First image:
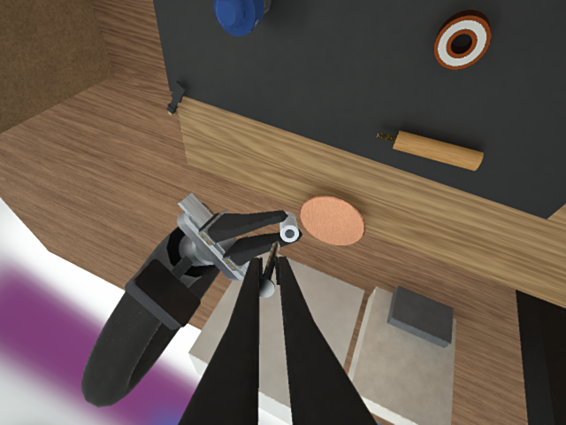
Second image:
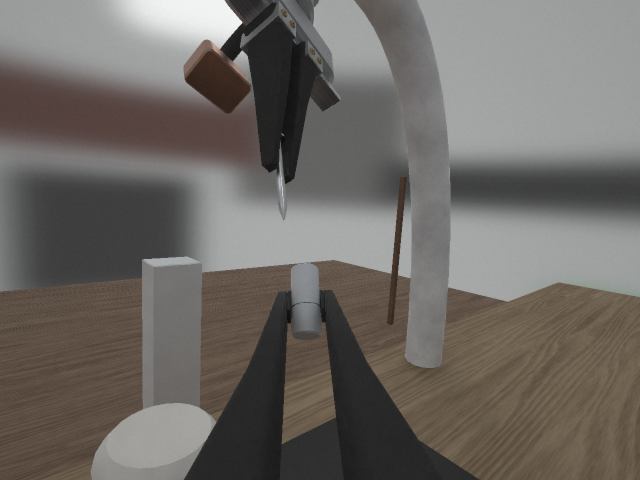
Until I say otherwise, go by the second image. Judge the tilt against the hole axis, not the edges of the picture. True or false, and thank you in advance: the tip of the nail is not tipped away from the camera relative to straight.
False
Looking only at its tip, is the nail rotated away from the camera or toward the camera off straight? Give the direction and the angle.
Away from the camera, 6°
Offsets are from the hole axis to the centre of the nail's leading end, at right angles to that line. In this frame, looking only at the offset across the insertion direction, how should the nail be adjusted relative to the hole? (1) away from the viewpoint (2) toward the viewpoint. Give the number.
1
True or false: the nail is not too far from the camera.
True
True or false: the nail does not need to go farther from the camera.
False
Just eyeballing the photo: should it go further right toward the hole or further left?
It should go further right.
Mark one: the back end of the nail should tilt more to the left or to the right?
right
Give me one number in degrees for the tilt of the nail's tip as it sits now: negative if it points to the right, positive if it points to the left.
-4°
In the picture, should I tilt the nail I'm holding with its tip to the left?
Yes
